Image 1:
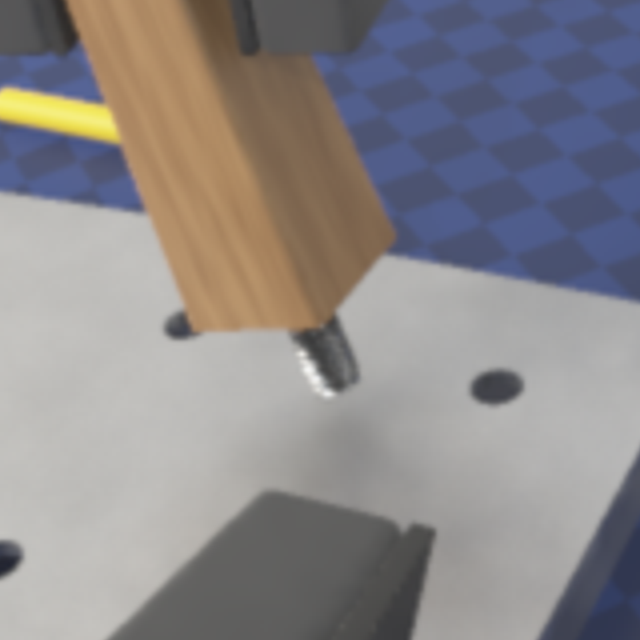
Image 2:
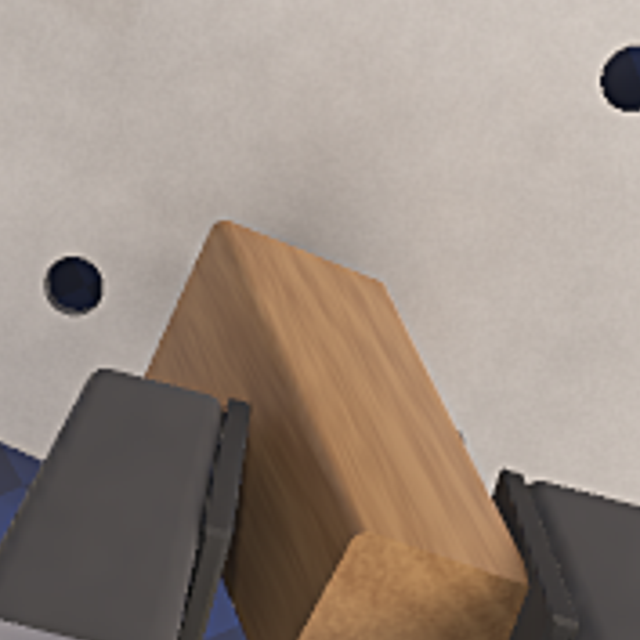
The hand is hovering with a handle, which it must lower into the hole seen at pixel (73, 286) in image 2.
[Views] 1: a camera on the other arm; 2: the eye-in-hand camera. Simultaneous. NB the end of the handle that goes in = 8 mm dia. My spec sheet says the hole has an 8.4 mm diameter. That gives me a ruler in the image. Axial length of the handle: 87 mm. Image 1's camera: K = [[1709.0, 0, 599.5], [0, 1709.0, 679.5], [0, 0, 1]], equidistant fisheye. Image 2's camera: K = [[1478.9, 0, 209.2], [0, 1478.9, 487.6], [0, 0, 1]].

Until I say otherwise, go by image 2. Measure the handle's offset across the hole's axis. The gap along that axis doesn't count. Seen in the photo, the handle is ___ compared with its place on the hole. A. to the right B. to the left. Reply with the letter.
A
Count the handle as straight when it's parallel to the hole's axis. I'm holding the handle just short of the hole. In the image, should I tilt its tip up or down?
Down
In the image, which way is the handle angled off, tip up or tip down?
Tip up
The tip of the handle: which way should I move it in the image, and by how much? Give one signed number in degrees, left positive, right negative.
-12°
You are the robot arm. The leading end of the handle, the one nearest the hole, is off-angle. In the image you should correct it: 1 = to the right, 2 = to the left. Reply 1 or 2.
1
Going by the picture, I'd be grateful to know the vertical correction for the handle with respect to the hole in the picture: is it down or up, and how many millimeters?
Down, 1 mm
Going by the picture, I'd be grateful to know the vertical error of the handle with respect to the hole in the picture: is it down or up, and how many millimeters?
Up, 1 mm
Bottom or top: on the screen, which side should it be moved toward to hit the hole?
bottom
